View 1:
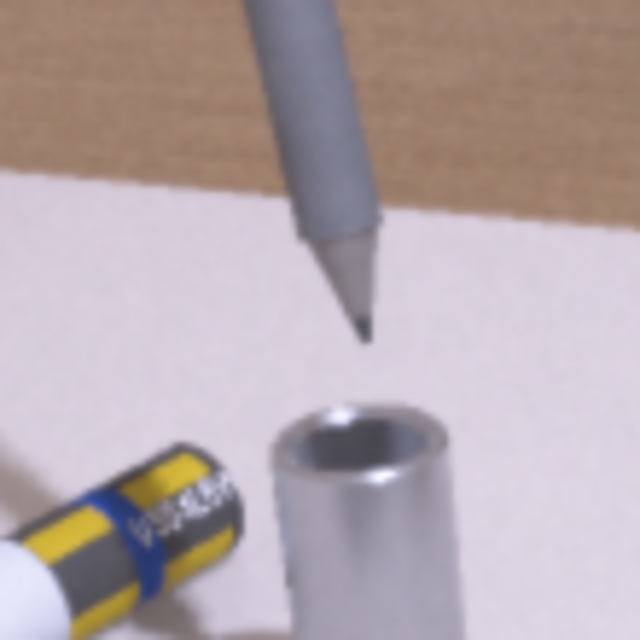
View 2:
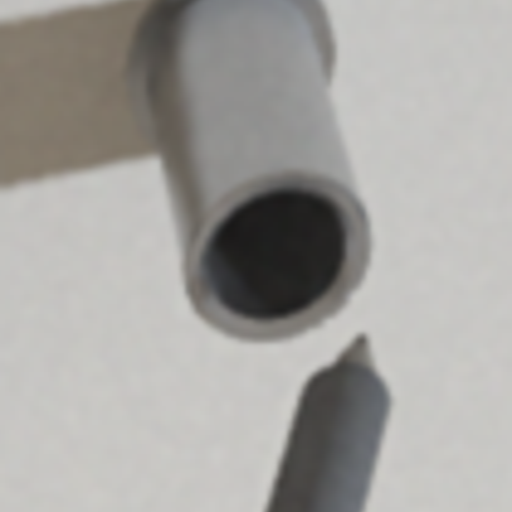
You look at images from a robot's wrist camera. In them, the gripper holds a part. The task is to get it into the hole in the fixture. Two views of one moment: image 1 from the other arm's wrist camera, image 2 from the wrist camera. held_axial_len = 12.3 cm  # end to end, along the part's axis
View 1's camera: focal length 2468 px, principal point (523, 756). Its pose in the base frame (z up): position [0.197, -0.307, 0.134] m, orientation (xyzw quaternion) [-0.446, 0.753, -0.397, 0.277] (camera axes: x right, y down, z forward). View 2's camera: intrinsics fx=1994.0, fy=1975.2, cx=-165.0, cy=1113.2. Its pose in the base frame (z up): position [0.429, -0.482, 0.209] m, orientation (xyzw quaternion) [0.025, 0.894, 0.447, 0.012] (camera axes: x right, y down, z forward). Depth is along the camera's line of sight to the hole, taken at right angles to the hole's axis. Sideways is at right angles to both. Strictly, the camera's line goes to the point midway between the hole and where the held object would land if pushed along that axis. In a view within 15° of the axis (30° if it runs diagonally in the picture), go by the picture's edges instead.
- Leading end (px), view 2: (363, 336)
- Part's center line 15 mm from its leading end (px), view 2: (335, 438)
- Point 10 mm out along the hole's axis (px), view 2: (292, 323)
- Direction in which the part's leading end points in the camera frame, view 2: [0.30, -0.78, 0.55]
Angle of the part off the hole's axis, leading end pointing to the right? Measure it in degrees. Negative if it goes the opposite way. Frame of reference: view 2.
17
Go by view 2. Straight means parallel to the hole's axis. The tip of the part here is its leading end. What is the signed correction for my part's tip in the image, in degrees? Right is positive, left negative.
-17°
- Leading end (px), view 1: (366, 343)
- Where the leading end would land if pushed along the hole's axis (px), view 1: (379, 463)
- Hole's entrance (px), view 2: (277, 262)
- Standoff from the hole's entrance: 11.6 mm
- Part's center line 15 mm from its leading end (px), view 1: (328, 174)
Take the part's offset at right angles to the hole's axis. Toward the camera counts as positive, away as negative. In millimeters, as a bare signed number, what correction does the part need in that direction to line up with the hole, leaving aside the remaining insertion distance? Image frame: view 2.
2.6
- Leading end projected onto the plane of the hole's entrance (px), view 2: (342, 265)
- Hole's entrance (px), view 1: (359, 438)
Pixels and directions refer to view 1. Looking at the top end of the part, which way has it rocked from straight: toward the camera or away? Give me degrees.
Away from the camera, 16°
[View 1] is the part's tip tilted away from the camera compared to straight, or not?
no
